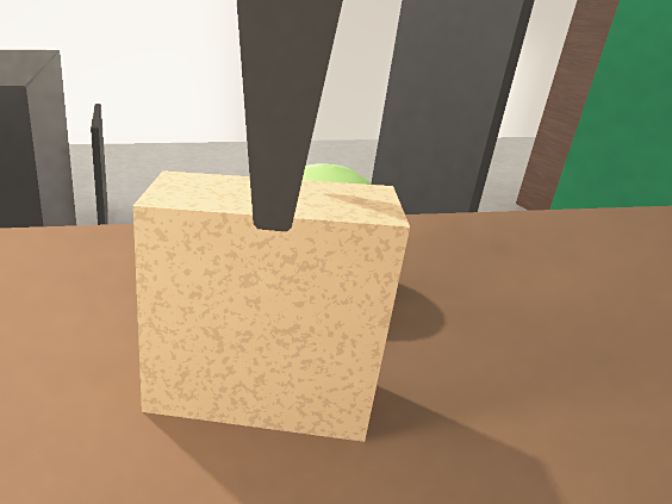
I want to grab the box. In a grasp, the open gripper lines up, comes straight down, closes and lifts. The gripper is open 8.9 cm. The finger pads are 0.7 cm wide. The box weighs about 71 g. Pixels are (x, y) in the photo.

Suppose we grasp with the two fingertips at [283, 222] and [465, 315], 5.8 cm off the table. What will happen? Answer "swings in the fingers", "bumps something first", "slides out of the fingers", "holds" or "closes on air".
slides out of the fingers
